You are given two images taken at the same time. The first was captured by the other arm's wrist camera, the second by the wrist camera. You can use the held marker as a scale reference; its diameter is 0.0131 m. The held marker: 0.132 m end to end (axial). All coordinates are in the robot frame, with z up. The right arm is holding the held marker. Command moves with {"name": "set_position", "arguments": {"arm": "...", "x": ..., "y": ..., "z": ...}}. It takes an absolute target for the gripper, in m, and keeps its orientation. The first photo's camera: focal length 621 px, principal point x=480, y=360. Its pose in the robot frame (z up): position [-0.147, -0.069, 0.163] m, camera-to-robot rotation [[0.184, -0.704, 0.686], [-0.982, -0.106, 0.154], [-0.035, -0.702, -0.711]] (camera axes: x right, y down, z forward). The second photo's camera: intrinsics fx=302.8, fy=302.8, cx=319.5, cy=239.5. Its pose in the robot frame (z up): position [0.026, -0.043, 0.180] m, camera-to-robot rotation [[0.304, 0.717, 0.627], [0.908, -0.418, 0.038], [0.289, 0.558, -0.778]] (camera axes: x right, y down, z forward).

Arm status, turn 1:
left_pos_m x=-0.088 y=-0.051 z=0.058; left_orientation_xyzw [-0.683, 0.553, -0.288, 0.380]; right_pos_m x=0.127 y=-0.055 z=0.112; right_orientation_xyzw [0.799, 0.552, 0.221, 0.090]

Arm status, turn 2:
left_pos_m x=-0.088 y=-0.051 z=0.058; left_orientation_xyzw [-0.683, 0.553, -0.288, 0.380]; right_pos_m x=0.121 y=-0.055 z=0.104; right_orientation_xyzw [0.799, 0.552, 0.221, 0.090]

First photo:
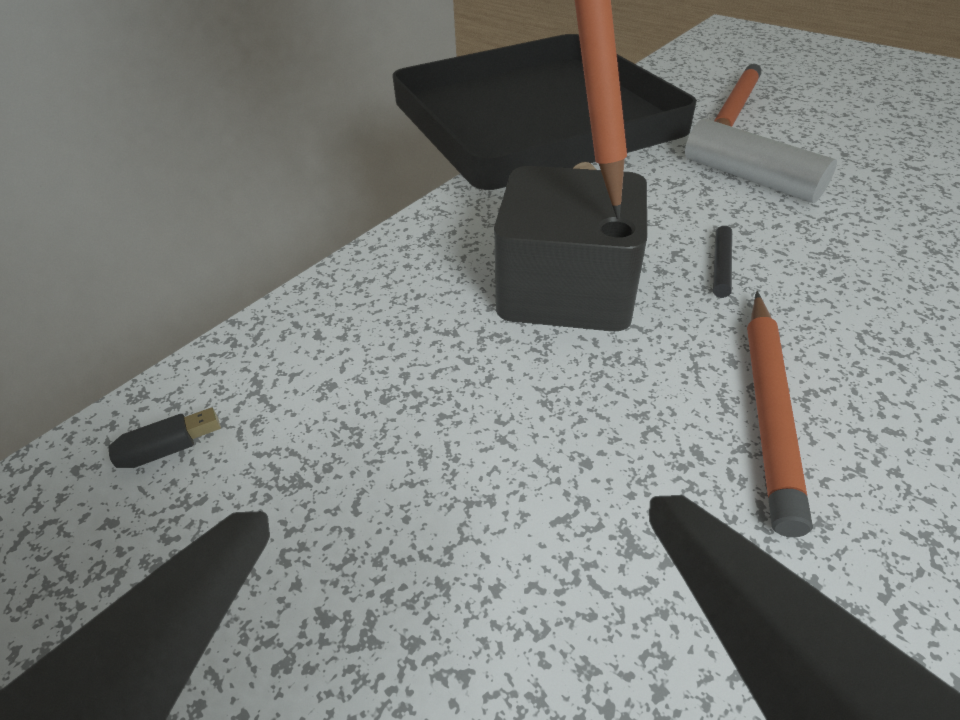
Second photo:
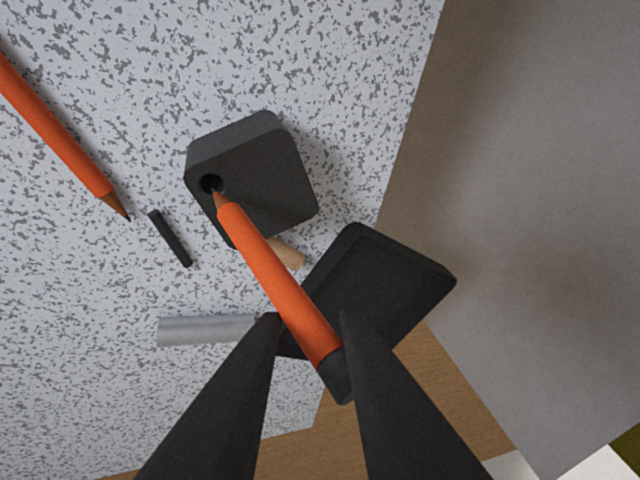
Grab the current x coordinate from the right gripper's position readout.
0.121
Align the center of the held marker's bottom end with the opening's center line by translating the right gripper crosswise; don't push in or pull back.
{"name": "set_position", "arguments": {"arm": "right", "x": 0.121, "y": -0.055, "z": 0.104}}
